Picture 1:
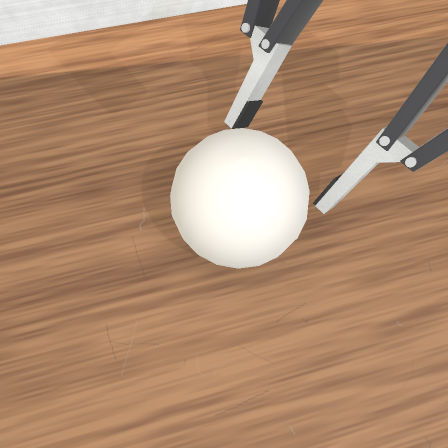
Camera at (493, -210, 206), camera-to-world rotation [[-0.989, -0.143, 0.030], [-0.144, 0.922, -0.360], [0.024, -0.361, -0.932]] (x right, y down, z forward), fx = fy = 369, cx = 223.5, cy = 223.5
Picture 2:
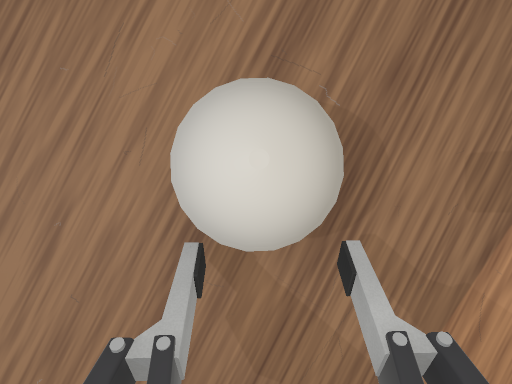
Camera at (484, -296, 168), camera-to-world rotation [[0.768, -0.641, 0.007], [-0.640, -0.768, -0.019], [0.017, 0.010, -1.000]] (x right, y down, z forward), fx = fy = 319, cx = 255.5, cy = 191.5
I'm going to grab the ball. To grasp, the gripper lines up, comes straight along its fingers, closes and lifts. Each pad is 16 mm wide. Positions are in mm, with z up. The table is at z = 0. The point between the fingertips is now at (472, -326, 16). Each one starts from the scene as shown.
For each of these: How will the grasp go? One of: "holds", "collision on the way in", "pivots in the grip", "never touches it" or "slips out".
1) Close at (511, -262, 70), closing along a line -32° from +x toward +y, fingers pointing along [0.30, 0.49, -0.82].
never touches it
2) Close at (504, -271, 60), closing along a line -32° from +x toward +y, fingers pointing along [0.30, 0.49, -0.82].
slips out
